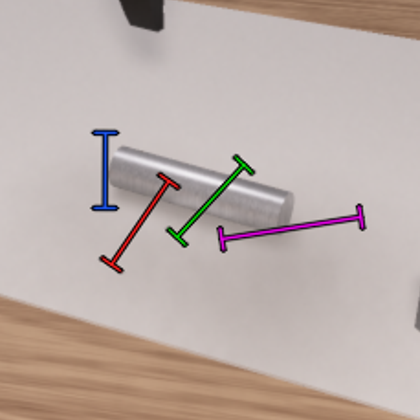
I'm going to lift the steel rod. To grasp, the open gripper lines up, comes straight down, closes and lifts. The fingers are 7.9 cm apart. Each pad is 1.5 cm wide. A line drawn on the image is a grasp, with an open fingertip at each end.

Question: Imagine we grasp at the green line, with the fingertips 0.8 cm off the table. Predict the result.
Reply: It's held firmly, and lifts cleanly.
